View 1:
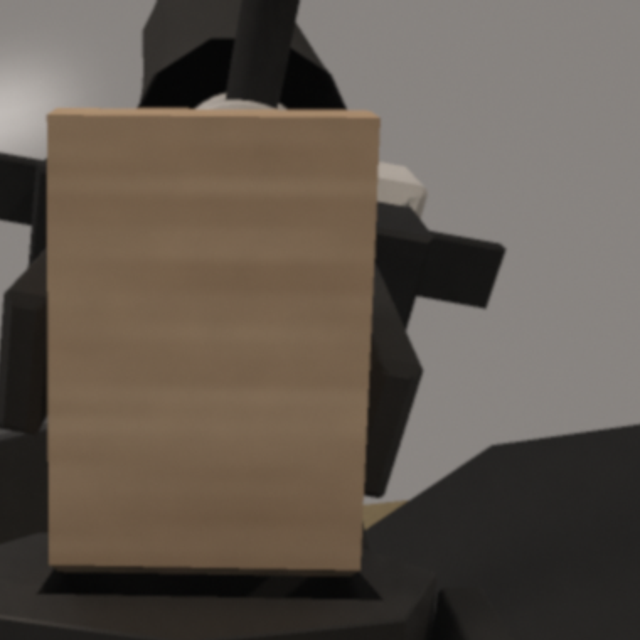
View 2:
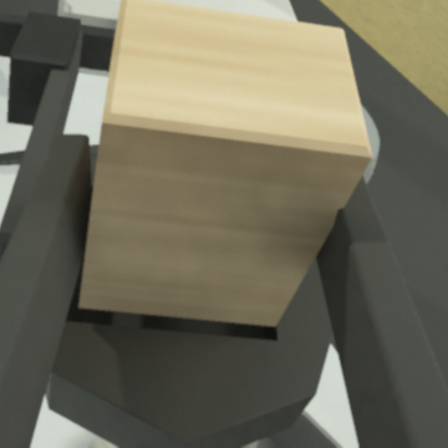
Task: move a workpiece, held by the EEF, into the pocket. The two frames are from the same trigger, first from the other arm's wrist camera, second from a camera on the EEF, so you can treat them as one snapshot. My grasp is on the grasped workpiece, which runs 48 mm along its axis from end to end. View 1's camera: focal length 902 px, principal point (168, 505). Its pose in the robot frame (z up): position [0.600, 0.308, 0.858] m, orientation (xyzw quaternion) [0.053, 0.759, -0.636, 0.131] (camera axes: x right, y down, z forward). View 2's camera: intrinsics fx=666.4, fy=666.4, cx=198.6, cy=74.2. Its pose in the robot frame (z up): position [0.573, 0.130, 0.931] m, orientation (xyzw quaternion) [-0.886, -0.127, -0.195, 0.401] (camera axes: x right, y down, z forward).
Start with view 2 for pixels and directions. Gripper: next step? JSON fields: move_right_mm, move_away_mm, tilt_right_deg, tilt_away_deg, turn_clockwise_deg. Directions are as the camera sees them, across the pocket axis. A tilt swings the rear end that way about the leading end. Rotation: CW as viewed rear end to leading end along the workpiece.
{"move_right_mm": -0.7, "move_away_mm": 0.2, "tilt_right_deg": 0, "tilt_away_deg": 0, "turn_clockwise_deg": 0}

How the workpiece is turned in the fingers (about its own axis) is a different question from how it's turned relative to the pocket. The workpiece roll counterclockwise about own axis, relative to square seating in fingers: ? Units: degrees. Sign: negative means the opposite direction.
1

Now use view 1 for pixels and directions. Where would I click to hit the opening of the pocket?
(206, 568)

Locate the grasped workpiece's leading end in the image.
(201, 553)

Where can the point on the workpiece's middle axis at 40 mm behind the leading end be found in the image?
(208, 213)

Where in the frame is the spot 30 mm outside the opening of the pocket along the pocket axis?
(211, 317)

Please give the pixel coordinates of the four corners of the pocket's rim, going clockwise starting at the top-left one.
(69, 544), (339, 549), (384, 600), (36, 594)

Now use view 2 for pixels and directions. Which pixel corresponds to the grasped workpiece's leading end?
(180, 255)

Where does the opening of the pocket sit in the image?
(175, 258)

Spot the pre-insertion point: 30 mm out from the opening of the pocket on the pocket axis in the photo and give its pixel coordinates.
(205, 156)

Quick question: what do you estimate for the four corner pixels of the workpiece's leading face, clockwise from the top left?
(100, 194), (261, 212), (268, 323), (84, 305)

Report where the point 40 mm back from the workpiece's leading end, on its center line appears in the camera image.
(225, 107)

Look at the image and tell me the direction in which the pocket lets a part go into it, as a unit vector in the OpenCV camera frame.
[-0.18, 0.71, 0.68]

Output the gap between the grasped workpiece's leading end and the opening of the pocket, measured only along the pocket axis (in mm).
1.8 mm

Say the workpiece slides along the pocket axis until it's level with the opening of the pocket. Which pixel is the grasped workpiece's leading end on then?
(178, 260)

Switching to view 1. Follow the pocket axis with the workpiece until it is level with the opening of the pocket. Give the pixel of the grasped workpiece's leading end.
(201, 568)
